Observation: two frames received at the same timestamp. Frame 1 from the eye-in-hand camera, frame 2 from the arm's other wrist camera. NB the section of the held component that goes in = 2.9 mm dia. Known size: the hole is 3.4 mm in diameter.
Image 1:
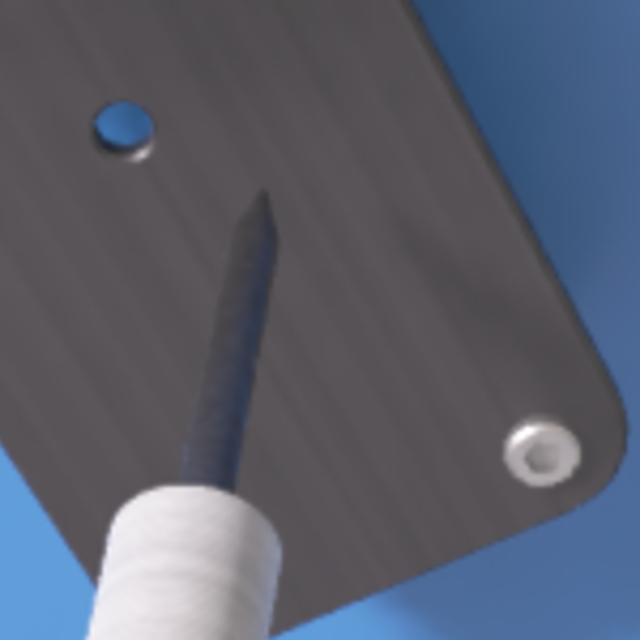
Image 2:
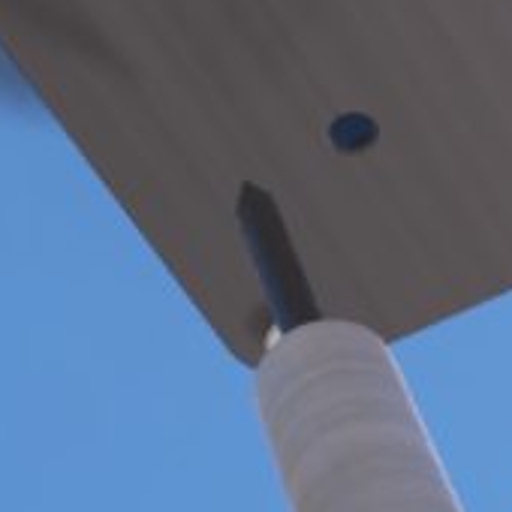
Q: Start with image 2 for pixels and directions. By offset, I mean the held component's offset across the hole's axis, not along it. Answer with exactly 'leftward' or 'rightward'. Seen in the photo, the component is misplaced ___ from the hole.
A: leftward

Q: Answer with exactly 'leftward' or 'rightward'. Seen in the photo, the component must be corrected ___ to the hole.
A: rightward

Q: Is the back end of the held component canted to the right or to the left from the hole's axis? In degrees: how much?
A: 8° right

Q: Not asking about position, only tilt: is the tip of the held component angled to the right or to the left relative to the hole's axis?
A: Left

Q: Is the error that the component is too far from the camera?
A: No

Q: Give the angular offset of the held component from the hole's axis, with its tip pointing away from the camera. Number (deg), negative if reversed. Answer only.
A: 11

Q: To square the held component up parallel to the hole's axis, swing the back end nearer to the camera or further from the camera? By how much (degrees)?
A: 11° further
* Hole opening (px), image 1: x=123, y=132
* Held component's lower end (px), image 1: x=263, y=191
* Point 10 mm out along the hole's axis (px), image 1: x=117, y=215
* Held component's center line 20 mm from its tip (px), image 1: x=217, y=433
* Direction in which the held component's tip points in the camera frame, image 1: [0.15, -0.76, 0.63]
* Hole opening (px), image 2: x=352, y=134
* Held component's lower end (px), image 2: x=245, y=182
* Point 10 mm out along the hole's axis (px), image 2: x=364, y=218
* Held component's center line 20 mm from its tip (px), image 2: x=298, y=316
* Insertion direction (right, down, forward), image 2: [-0.04, -0.58, 0.81]
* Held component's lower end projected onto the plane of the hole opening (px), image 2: x=241, y=132
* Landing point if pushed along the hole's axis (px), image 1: x=263, y=141

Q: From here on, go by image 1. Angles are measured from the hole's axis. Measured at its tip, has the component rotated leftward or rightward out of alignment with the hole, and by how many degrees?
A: Rightward, 6°

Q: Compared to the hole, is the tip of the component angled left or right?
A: Right.
